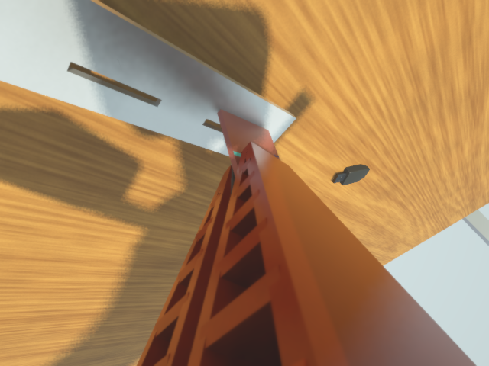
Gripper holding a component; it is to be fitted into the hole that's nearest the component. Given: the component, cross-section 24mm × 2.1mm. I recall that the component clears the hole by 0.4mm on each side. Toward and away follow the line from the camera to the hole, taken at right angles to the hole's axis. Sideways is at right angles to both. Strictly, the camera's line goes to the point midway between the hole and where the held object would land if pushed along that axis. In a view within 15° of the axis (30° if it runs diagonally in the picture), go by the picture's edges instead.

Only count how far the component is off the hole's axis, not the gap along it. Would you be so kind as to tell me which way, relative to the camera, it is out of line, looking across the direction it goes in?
Toward the camera

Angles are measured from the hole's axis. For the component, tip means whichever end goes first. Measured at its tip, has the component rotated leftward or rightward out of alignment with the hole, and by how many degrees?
Rightward, 9°

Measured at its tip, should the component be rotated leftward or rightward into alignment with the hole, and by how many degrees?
Leftward, 9°

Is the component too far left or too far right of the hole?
right

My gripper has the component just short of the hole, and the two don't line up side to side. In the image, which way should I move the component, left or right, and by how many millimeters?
Left, 6.3 mm

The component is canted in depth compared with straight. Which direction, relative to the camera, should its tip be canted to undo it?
Away from the camera
